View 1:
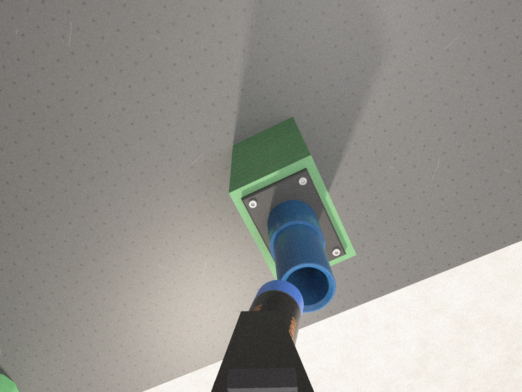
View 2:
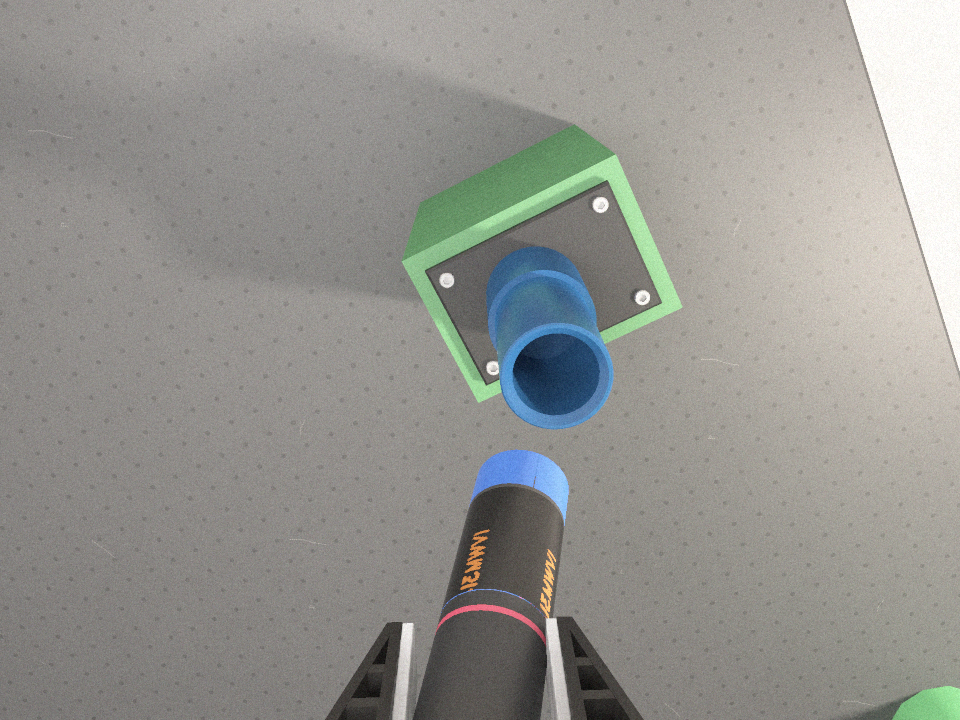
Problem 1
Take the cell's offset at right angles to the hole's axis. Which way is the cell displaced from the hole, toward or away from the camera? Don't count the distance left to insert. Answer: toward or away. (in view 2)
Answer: away

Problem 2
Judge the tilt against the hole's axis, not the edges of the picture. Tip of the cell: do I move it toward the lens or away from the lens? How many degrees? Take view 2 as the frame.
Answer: Away from the lens, 10.1°

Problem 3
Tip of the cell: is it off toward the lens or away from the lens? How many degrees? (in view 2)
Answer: Toward the lens, 10.1°

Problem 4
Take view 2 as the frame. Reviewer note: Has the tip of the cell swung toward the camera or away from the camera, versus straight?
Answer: The tip has swung 10.1° toward the camera.

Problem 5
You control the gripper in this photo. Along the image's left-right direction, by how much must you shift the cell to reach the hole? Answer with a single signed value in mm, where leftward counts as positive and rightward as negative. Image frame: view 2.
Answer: -13 mm

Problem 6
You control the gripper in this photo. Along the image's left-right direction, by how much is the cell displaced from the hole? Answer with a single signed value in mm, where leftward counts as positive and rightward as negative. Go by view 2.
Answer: +13 mm

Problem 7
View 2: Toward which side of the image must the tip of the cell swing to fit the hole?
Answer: Left
